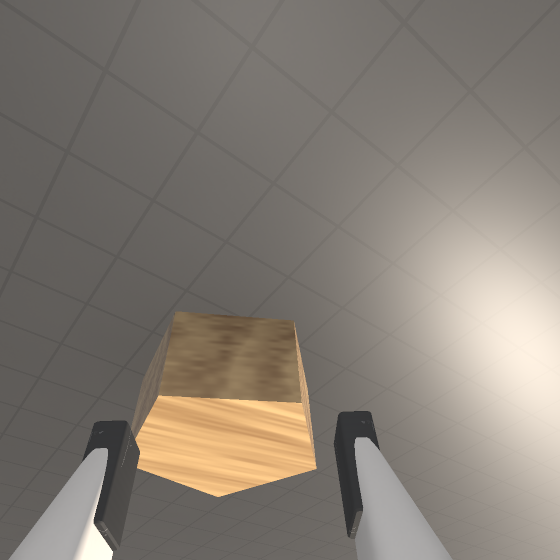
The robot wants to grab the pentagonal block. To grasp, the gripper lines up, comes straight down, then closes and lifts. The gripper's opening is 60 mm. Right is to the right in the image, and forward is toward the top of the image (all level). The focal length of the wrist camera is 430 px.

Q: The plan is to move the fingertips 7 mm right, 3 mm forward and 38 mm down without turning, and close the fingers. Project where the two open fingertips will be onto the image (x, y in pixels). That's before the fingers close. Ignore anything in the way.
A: (174, 334) and (339, 329)

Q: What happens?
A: A finger hits the pentagonal block on the way in.

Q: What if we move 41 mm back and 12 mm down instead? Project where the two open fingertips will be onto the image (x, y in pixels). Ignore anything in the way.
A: (163, 465) and (321, 459)

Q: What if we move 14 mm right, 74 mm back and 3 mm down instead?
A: (209, 524) and (352, 517)

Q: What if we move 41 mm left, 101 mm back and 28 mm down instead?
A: (106, 495) and (228, 490)

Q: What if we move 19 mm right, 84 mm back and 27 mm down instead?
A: (226, 477) and (352, 471)

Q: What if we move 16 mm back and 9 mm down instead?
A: (150, 437) and (327, 429)

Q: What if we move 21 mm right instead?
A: (207, 433) and (405, 425)

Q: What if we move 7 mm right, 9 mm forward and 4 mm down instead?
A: (156, 405) and (361, 398)
